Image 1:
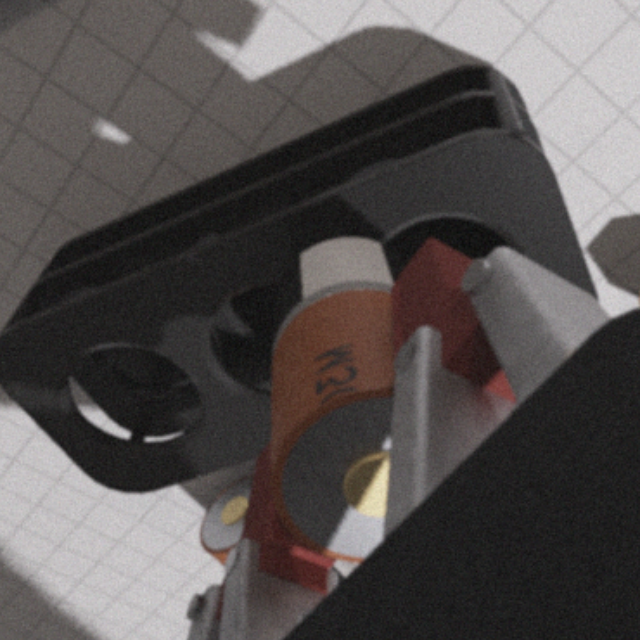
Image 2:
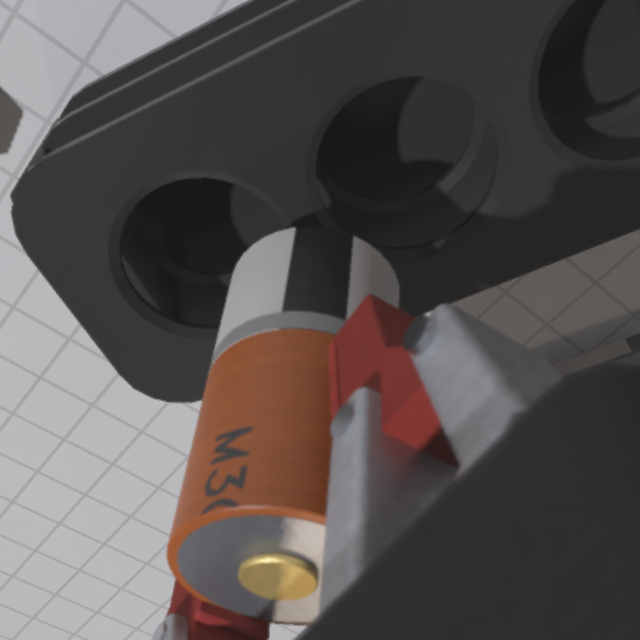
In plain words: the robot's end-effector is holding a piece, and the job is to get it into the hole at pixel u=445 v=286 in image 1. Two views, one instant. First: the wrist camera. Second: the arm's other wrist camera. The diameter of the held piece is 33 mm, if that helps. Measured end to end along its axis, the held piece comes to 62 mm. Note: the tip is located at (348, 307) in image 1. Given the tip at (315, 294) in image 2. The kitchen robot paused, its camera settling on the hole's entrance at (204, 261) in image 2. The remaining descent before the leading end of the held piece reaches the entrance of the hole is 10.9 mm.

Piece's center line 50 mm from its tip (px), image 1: (373, 439)
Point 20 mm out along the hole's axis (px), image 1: (451, 339)
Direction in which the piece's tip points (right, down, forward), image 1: [-0.10, -0.43, 0.90]
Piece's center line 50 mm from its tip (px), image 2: (287, 509)
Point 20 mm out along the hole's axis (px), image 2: (197, 315)
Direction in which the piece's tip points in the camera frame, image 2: [0.10, -0.72, 0.68]
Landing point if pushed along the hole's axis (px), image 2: (313, 266)
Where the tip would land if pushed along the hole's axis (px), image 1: (350, 280)

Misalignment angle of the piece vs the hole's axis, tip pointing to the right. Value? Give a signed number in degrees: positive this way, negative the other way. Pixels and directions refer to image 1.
-7

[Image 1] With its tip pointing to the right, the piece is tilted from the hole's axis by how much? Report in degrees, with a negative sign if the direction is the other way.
-7

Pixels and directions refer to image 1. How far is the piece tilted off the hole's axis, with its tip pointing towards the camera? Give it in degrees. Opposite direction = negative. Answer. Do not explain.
-9

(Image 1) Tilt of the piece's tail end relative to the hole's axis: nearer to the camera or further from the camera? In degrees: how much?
Nearer, 9°

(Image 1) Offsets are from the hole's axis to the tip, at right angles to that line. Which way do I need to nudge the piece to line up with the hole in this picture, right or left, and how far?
Right, 22 mm

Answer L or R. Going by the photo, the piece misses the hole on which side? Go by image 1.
L

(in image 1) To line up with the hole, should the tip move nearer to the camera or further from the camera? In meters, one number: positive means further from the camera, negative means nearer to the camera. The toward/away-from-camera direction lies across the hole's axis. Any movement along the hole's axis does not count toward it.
0.003
